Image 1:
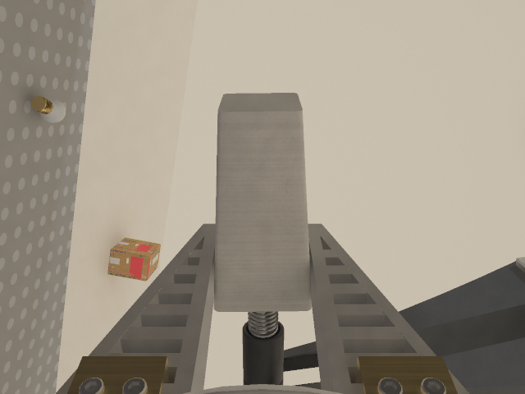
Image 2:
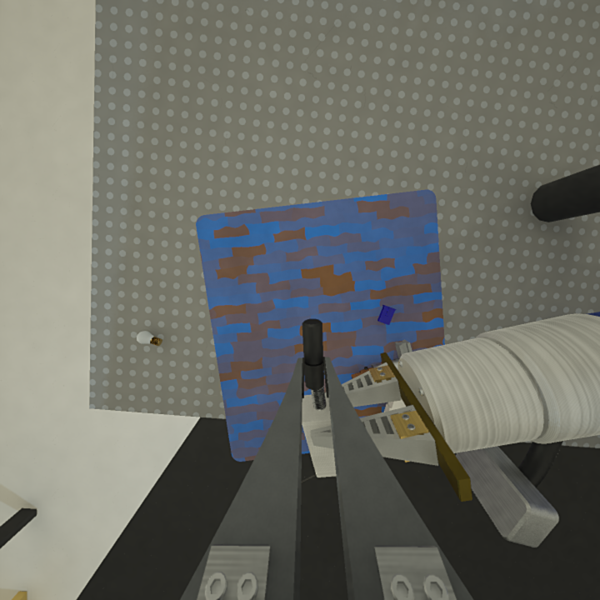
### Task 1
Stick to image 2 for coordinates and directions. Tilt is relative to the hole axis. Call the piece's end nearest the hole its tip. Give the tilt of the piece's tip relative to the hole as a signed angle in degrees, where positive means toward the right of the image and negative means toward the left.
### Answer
-5°

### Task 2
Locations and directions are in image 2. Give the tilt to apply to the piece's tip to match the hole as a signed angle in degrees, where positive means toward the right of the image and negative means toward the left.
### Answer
+5°

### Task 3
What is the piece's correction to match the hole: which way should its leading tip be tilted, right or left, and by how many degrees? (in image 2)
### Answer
Right, 5 degrees

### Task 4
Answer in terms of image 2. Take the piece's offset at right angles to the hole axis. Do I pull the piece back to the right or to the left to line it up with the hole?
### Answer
left

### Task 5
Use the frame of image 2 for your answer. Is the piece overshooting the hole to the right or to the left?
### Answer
right
